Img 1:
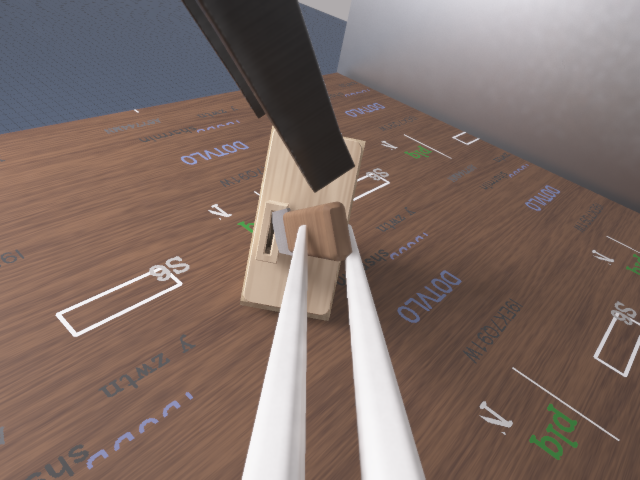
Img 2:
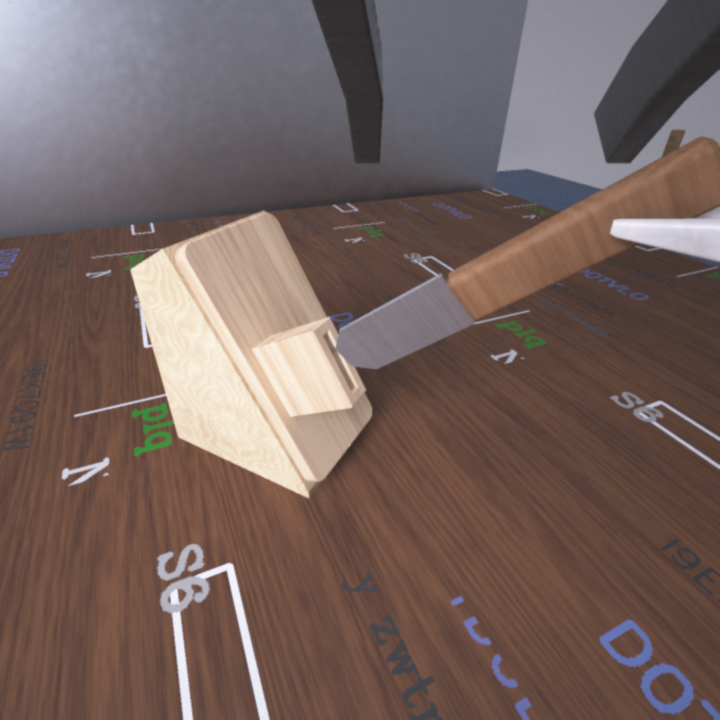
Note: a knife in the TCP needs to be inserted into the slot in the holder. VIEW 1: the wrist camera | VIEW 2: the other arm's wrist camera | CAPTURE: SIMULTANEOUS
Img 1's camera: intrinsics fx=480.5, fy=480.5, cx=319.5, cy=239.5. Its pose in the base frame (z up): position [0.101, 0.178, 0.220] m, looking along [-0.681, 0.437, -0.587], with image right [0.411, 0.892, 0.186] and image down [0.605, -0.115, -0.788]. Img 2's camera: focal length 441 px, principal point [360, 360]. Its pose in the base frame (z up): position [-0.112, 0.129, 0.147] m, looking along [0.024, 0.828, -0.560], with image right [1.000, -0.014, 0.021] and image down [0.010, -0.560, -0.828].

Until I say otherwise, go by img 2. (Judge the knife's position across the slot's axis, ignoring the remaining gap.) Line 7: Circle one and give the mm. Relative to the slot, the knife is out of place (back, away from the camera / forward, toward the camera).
Back, away from the camera, 1.8 mm
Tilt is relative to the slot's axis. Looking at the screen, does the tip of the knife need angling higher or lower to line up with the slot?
Higher
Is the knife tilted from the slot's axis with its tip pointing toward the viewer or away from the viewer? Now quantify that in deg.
8° toward
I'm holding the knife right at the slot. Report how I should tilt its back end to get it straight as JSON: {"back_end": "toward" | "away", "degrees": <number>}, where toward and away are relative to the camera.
{"back_end": "toward", "degrees": 8}
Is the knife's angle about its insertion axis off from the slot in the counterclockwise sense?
Yes.
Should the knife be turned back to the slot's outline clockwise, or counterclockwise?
clockwise
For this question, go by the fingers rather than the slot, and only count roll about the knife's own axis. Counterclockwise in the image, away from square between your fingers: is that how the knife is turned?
Yes
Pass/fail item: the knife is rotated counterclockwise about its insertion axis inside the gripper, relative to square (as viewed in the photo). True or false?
True
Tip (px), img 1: [274, 232]
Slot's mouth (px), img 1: [271, 233]
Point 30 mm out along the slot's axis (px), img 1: [267, 238]
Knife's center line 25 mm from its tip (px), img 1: [282, 232]
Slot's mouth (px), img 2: [341, 362]
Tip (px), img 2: [343, 357]
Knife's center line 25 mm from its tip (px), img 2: [393, 332]
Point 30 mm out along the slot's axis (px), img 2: [401, 348]
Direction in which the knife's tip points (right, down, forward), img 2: [-0.79, 0.39, 0.48]
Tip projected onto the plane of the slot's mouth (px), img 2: [342, 357]
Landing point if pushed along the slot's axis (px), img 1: [275, 232]
